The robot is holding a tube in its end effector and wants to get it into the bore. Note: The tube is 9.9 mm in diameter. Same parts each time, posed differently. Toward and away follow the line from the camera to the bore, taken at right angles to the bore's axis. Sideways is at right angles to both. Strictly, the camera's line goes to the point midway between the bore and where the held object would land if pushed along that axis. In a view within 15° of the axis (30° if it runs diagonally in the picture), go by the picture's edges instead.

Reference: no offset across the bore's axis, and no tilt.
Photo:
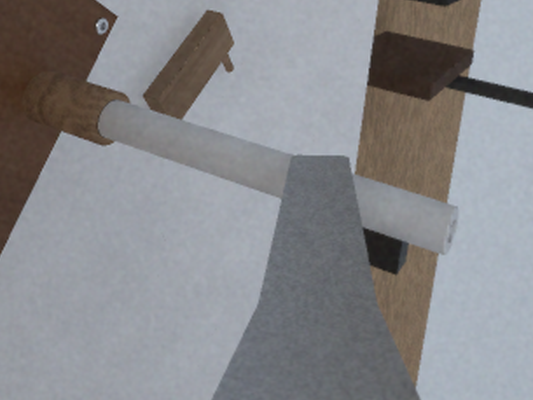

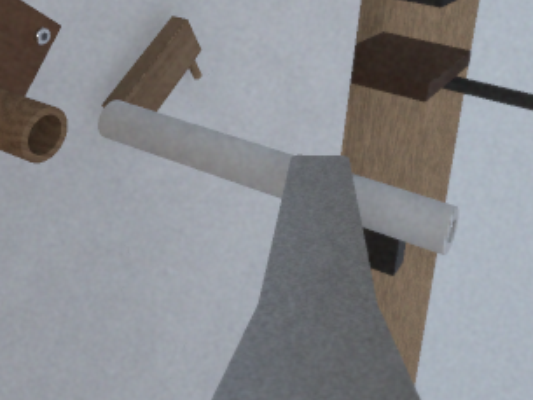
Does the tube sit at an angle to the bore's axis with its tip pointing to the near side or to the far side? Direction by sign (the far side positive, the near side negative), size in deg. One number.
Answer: 0.0

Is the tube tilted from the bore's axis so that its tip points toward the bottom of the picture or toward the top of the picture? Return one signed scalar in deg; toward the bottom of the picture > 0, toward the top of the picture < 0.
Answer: 0.0

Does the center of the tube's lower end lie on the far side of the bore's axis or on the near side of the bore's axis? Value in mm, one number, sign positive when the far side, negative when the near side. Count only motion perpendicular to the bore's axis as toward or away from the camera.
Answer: 9.9

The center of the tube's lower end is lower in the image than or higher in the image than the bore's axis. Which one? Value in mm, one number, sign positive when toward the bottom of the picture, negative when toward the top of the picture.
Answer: -8.8

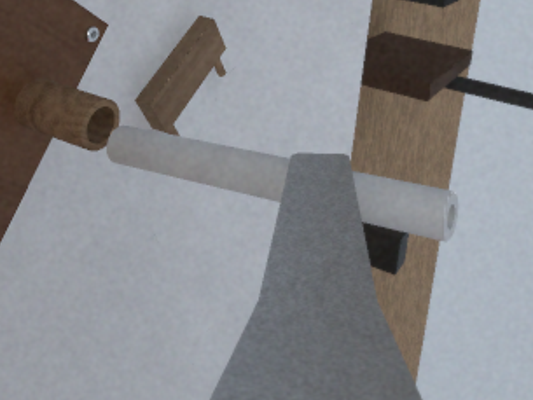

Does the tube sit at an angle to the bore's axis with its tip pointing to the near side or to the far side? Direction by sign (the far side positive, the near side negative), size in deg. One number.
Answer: 6.4

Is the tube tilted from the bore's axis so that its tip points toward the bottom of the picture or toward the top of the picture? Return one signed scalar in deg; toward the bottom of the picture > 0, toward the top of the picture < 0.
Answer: 5.0

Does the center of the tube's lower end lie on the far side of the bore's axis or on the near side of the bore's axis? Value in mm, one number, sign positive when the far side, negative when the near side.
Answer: 2.1

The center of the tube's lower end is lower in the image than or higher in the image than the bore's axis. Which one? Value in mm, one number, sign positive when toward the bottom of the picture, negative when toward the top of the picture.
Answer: 2.9

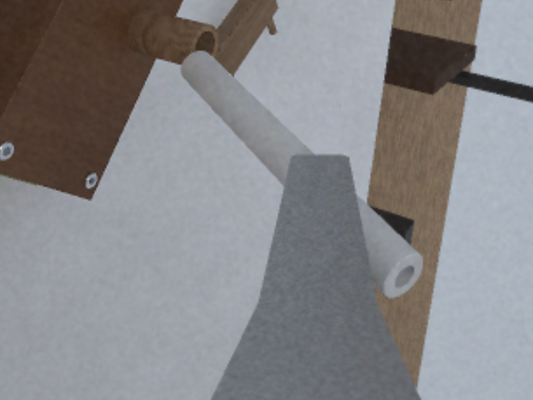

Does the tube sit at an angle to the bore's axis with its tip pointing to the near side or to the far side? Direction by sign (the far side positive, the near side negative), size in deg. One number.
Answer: 22.7

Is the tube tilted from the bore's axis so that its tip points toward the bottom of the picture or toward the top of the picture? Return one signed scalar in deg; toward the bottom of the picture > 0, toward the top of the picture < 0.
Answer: -17.6

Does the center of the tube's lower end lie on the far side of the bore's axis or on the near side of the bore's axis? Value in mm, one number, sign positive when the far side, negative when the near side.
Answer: -9.5

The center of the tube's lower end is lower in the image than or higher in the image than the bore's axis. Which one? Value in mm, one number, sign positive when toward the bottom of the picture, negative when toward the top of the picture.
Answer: 6.0

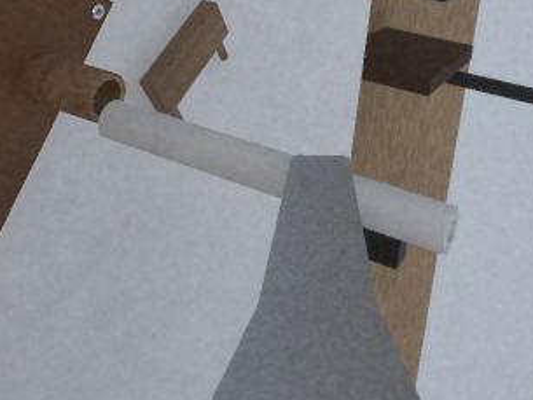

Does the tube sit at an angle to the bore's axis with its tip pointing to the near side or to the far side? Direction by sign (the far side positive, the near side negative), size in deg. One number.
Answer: 0.0

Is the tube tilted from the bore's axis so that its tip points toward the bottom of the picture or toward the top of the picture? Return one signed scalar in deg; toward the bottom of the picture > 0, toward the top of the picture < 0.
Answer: 0.0

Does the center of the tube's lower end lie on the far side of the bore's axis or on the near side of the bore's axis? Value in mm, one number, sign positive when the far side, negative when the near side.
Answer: -5.0

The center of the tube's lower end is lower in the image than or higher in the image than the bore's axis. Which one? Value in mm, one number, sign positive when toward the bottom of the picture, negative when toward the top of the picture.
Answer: 4.6

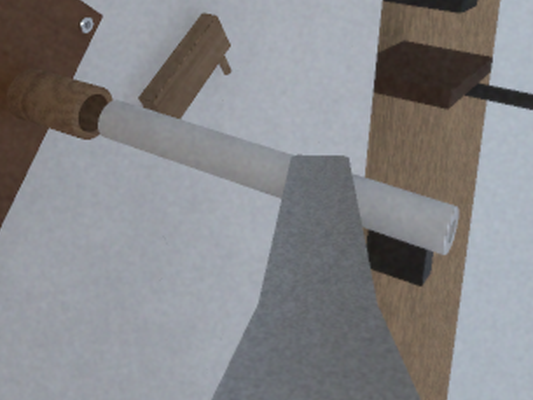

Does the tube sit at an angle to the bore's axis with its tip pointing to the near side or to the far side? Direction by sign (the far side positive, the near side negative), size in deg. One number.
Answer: -2.3

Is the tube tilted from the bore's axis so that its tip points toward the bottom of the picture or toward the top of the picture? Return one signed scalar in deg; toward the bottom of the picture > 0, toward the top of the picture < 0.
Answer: -1.3

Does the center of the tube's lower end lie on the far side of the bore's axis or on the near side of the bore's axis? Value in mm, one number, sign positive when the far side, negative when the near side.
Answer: 0.1

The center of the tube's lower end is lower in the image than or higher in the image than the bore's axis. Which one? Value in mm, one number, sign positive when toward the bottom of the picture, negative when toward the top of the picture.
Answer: 0.0
